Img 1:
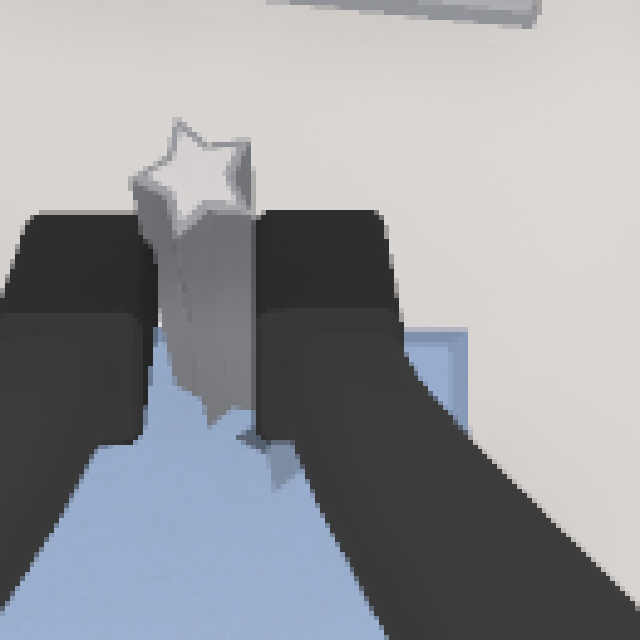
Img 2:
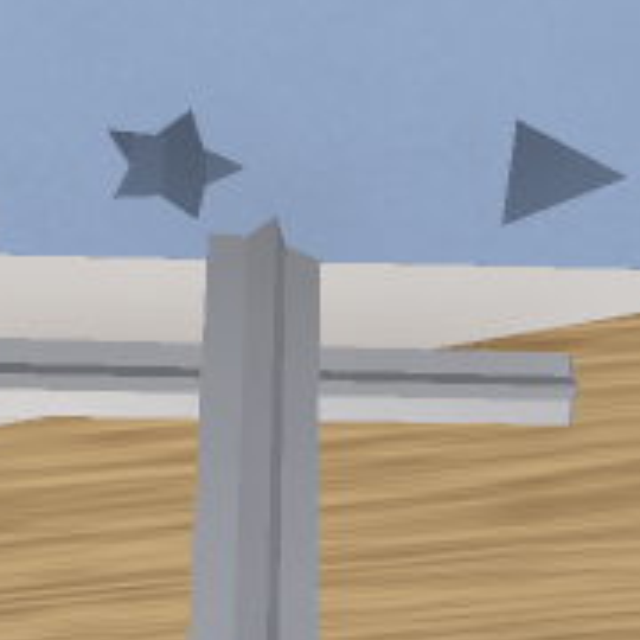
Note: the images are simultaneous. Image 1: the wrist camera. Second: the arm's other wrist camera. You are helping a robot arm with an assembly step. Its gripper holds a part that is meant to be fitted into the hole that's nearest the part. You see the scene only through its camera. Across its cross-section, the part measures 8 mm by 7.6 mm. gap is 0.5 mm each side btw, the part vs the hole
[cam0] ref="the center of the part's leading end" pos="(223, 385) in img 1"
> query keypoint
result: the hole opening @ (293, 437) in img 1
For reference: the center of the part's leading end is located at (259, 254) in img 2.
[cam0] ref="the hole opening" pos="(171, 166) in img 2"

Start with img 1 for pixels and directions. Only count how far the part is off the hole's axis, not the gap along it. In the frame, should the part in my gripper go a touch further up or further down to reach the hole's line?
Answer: down
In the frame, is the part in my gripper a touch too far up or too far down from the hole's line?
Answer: up
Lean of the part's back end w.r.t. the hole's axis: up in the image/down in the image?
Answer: down
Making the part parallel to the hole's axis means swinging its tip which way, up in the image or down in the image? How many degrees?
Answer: 2 degrees down
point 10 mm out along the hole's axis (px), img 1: (294, 414)
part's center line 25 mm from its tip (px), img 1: (215, 323)
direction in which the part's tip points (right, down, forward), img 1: [-0.01, 0.34, 0.94]
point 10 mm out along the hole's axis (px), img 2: (163, 269)
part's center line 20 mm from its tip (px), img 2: (253, 472)
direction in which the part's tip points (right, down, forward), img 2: [-0.01, -0.83, 0.55]
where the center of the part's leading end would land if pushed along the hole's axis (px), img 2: (260, 208)
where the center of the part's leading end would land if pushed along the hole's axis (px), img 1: (224, 396)
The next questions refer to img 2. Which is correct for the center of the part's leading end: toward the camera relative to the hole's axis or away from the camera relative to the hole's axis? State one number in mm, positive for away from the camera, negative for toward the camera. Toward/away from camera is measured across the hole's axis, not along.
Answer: 3.2
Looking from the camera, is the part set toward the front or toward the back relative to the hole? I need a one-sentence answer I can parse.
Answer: It is set toward the back.
